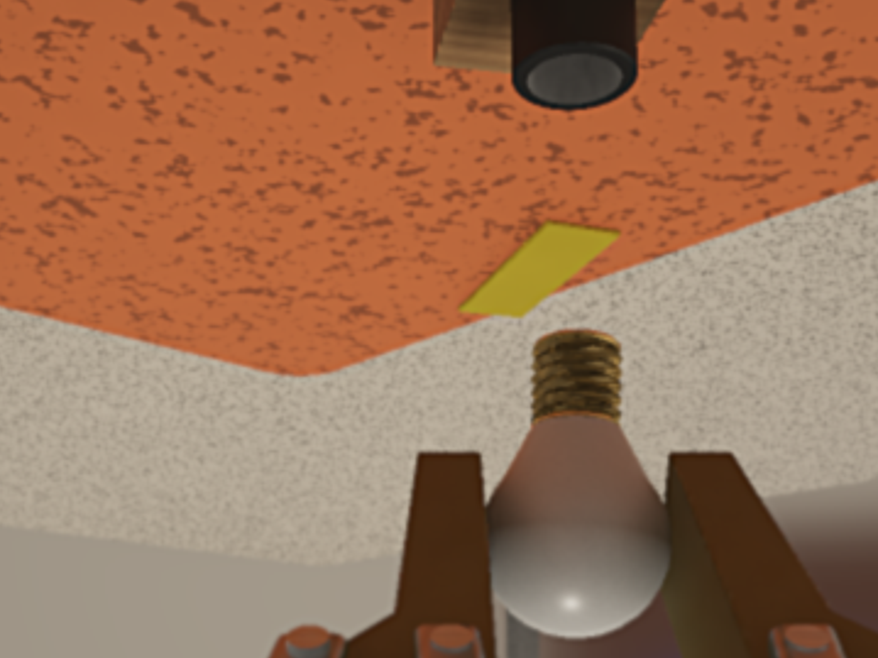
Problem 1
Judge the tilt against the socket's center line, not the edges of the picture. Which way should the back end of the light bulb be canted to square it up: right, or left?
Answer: It should be canted right.
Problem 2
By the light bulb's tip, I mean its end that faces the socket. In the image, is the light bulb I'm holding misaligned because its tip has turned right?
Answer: Yes
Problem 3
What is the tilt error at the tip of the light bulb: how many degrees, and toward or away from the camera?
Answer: 5° away from the camera
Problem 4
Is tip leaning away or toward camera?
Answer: away
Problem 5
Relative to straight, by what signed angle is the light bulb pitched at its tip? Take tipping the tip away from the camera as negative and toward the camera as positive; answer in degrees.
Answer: -5°
